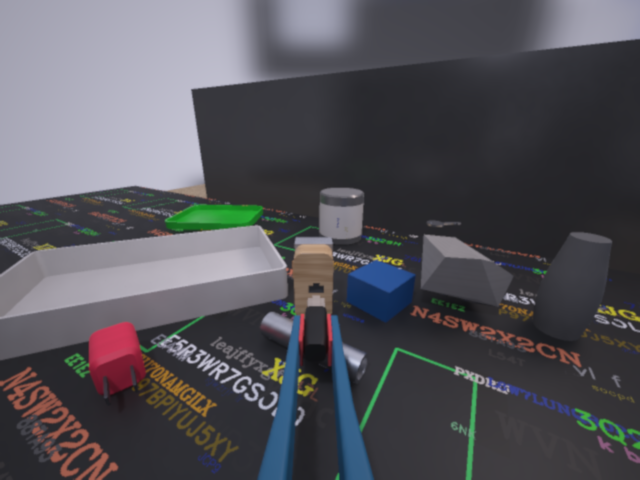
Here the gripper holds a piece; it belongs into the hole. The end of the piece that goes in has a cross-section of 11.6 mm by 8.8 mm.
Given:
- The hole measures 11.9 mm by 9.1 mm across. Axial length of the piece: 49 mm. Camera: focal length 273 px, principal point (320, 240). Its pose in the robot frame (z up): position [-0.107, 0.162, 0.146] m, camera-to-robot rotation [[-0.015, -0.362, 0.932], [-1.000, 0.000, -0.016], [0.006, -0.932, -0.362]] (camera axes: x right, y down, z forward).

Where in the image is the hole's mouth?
(316, 289)
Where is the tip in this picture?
(316, 301)
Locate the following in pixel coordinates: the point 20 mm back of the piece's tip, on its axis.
(315, 319)
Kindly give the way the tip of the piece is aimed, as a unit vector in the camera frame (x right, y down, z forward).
[0.00, -0.35, 0.94]
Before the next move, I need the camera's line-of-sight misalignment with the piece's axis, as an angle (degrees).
33 degrees
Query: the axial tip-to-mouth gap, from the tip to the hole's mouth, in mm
19.7 mm
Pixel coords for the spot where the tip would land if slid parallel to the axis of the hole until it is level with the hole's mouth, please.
(316, 287)
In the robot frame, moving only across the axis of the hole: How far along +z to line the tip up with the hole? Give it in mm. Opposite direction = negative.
-1.7
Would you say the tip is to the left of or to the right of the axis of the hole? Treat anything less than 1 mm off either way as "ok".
ok
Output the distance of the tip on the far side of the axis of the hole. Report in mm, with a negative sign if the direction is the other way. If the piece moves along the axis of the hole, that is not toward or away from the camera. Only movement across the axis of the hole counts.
-1.7
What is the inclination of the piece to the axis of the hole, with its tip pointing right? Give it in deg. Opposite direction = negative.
+1
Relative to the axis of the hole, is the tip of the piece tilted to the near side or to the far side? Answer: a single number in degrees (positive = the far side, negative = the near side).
+1
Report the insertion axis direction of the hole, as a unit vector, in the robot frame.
[1.00, 0.00, 0.00]
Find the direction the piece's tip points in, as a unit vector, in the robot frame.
[1.00, -0.01, -0.02]
